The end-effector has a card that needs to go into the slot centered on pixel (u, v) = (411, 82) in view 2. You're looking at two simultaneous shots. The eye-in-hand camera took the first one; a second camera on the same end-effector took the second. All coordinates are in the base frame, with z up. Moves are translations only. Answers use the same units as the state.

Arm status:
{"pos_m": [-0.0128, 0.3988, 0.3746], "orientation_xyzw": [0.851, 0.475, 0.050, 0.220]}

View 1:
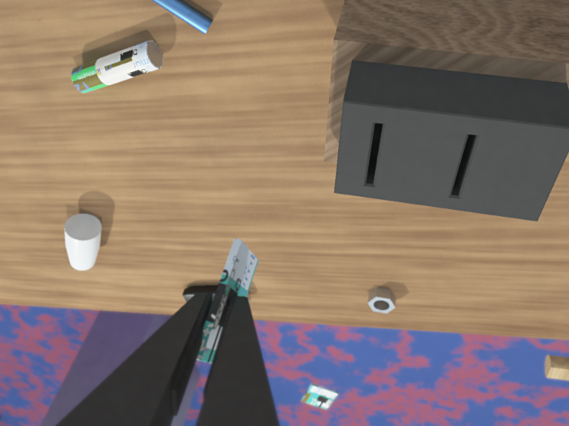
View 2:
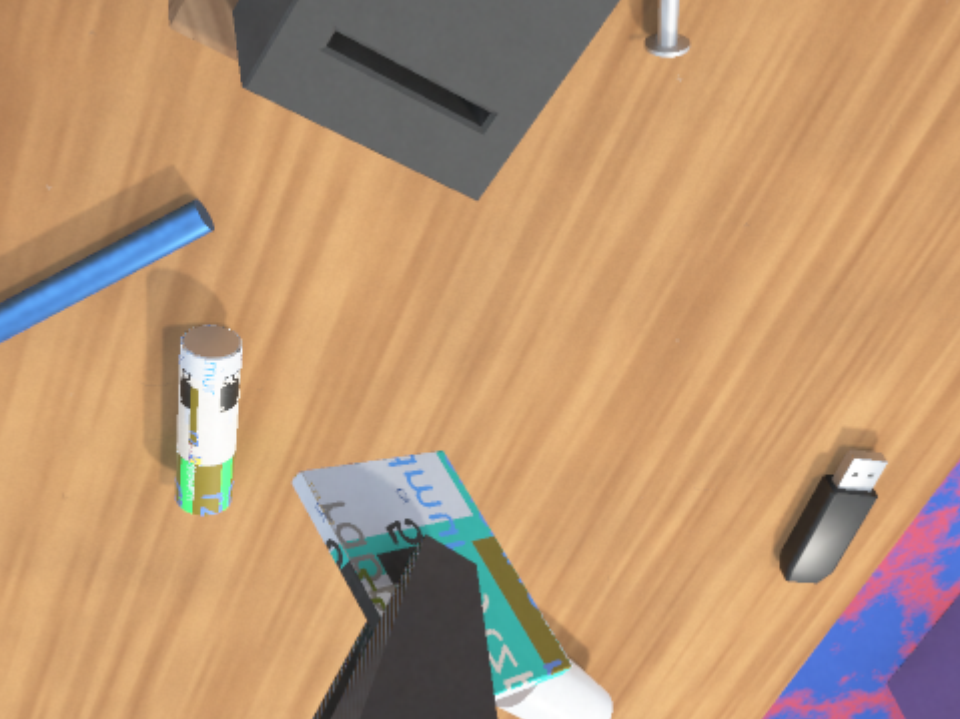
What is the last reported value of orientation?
[0.851, 0.475, 0.050, 0.220]
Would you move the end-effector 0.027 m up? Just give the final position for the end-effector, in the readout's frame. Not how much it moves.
[-0.0128, 0.3988, 0.4016]
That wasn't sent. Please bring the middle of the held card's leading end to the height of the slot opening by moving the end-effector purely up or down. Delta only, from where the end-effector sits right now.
[0.0000, 0.0000, -0.0412]
